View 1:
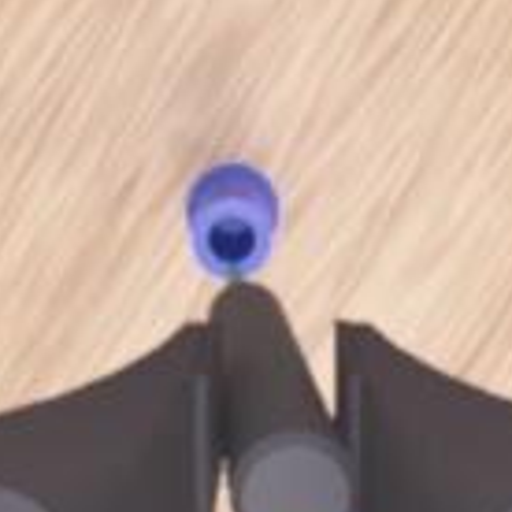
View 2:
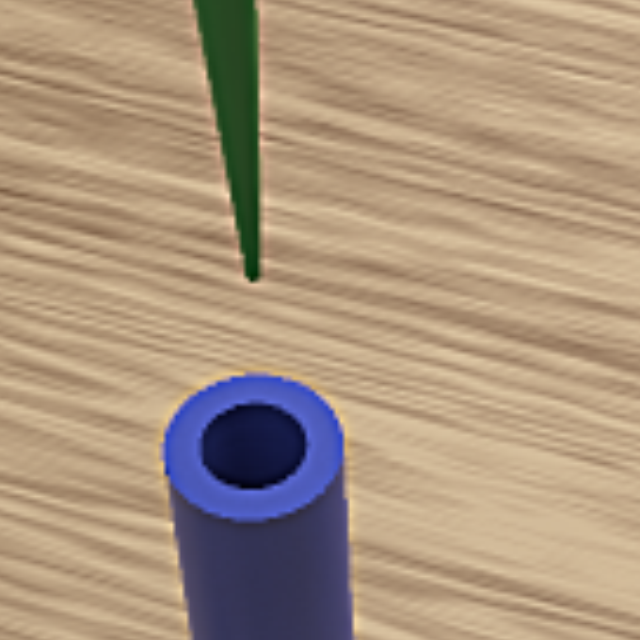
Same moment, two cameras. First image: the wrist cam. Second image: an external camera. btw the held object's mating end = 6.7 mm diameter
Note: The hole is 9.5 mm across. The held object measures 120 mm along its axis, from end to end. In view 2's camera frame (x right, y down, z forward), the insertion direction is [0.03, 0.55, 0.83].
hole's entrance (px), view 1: [231, 239]
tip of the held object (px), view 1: [231, 264]
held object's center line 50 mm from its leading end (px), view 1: [247, 321]
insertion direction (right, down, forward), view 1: [-0.03, 0.00, 1.00]
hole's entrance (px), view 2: [253, 445]
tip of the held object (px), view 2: [253, 275]
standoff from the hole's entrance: 22.2 mm
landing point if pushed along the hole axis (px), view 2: [269, 442]
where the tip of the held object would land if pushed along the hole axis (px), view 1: [232, 247]

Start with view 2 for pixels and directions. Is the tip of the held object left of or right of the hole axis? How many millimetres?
right, 1.4 mm

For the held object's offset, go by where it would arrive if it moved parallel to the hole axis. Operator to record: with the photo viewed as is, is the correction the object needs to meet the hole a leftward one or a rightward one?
Leftward
